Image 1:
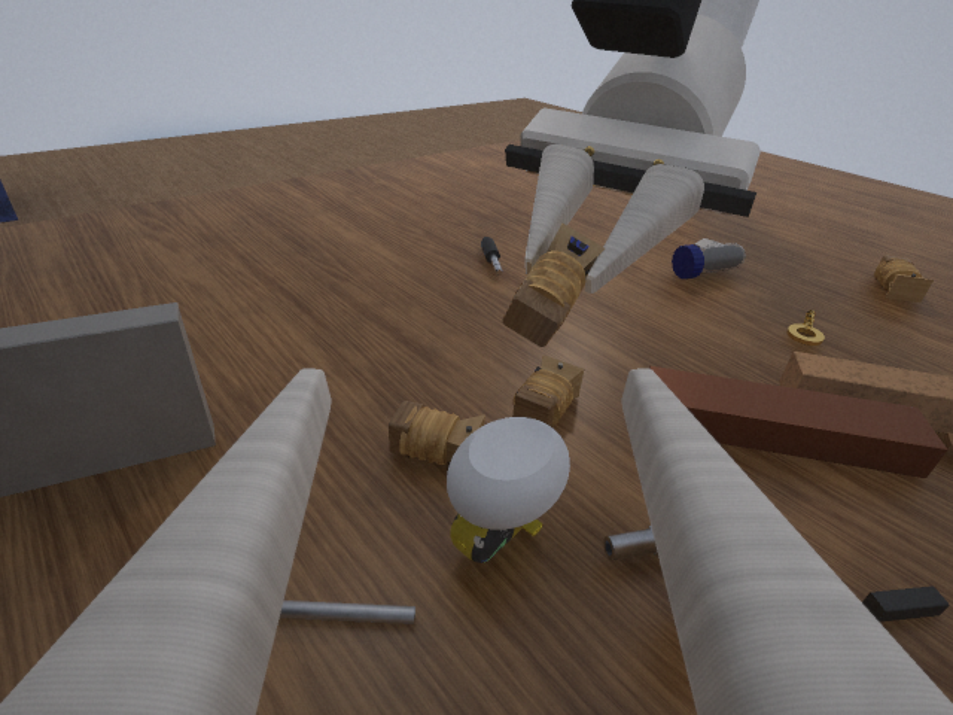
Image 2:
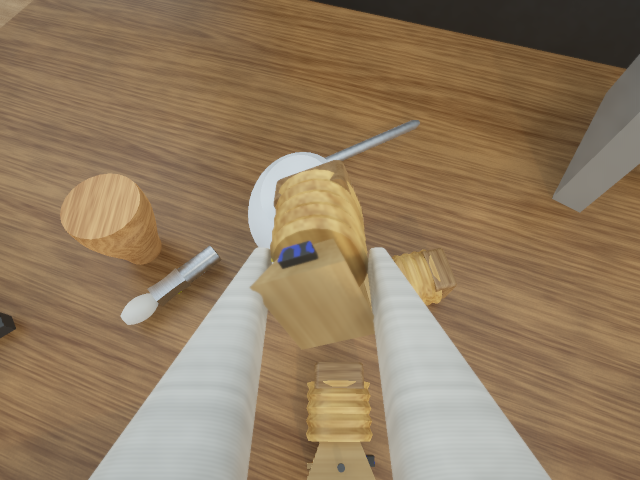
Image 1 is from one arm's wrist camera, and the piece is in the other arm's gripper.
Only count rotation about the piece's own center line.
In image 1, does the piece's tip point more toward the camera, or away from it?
toward
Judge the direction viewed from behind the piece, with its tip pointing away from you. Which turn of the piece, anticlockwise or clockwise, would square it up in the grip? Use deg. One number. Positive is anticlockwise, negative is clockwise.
-22
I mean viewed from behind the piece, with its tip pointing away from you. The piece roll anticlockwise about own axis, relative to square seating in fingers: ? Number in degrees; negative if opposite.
22
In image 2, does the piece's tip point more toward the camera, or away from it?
away
